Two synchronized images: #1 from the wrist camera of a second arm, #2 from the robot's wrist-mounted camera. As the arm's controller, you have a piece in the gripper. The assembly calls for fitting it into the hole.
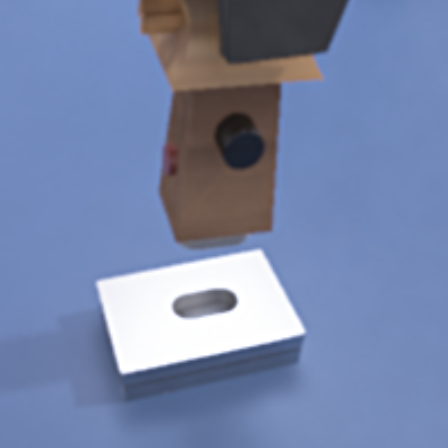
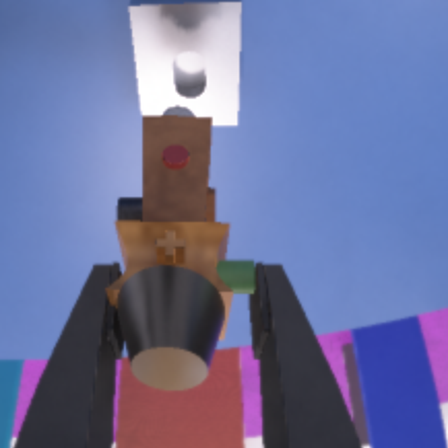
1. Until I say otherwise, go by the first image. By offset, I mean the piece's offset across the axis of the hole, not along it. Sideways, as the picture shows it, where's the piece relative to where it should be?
Too far right
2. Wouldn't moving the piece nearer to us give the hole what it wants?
No
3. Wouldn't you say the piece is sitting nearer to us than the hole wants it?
Yes
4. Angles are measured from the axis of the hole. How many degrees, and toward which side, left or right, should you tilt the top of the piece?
3 degrees, left
